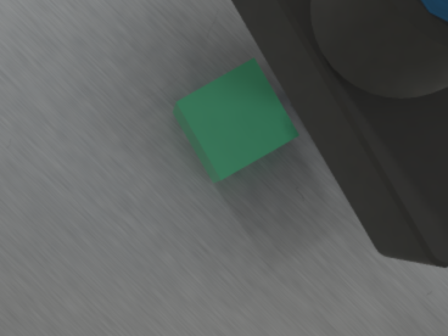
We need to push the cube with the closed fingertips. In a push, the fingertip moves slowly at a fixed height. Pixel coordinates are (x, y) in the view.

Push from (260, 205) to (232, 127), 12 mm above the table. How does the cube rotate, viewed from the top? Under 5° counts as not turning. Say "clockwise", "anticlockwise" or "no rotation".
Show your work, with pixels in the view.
In the view, it goes mostly up.
The center of mass is at (232, 123).
The push's line passes through the center of mass.
Pushing up, through the center of mass, slides it with almost no turn.
Answer: no rotation
